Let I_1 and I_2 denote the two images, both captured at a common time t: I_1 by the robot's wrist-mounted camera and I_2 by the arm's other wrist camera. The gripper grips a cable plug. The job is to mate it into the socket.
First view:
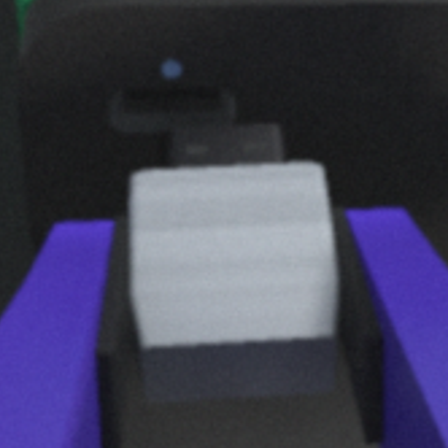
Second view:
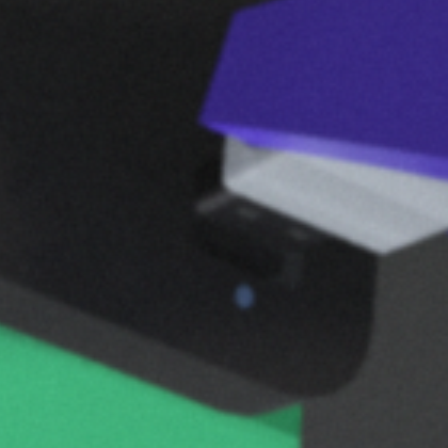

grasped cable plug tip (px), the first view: [224, 145]
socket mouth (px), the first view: [172, 110]
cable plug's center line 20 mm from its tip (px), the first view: [233, 282]
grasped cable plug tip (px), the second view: [249, 208]
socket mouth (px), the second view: [248, 244]
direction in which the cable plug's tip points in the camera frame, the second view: [-0.47, 0.30, 0.83]
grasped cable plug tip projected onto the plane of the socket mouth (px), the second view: [204, 229]
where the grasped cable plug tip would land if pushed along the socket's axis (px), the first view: [221, 105]

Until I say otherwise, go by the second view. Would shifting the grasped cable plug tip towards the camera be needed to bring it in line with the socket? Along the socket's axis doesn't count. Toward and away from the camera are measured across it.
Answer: no

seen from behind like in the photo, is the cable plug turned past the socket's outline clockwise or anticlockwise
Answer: anticlockwise

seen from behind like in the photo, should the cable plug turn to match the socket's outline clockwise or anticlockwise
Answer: clockwise

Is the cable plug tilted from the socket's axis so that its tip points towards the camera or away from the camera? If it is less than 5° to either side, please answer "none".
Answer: none
